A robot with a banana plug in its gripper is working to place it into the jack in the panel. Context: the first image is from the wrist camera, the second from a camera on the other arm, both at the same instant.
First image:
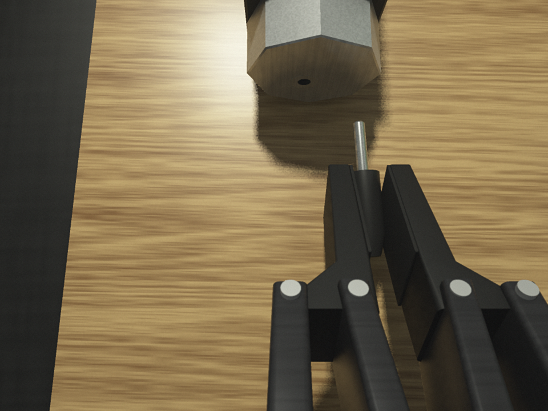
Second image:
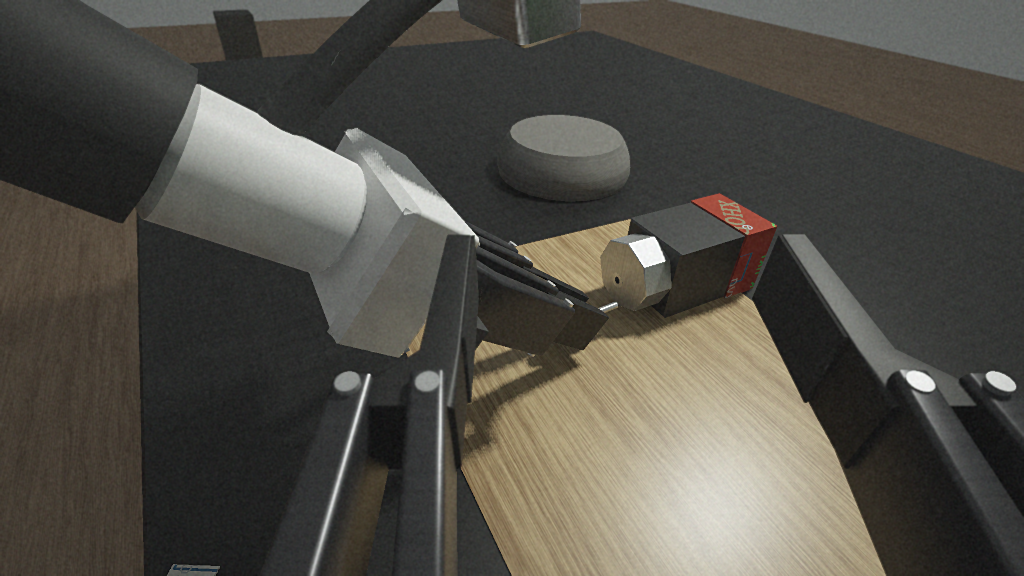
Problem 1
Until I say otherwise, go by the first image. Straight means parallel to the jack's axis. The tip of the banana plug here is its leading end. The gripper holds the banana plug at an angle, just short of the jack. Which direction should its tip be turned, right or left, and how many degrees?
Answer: Right, 2.6 degrees
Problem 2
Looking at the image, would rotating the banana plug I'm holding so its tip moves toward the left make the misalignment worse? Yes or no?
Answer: Yes
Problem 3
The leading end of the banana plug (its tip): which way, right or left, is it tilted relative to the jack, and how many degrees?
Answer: Left, 2.6°
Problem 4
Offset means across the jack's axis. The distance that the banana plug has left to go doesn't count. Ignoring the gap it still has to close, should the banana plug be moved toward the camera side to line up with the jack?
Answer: Yes
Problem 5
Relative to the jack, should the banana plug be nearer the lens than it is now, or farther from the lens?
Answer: Nearer
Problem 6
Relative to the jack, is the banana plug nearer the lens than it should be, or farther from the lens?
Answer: Farther
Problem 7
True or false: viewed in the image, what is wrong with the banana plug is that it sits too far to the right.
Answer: True
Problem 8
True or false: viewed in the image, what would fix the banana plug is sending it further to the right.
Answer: False
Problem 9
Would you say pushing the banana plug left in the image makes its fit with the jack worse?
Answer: No
